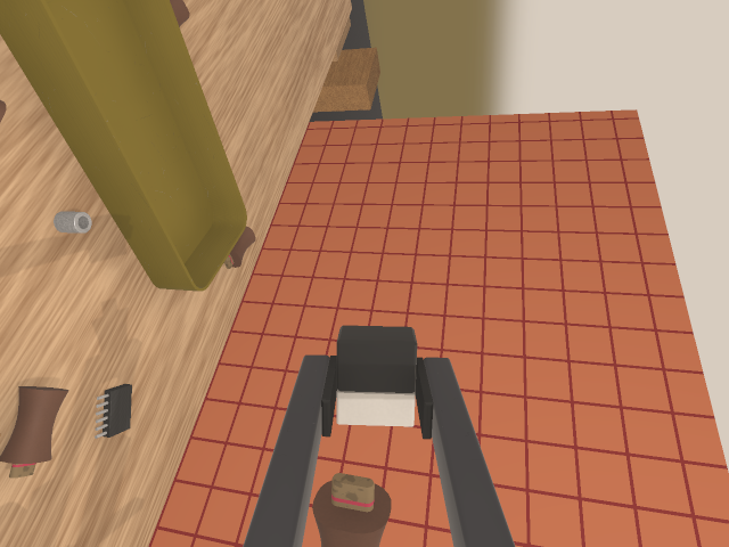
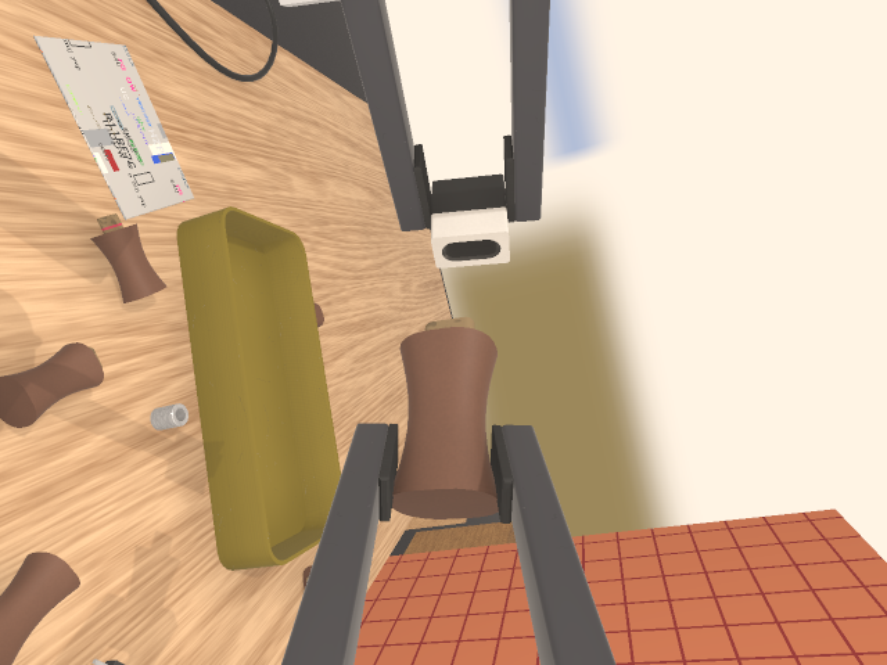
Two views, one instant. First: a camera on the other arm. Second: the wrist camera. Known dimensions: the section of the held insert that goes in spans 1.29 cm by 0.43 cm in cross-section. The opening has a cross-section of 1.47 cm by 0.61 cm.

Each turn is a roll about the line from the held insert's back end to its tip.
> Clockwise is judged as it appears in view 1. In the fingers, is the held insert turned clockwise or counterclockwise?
Clockwise
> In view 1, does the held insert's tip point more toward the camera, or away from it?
Toward
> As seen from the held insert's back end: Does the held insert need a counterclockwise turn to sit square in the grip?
No
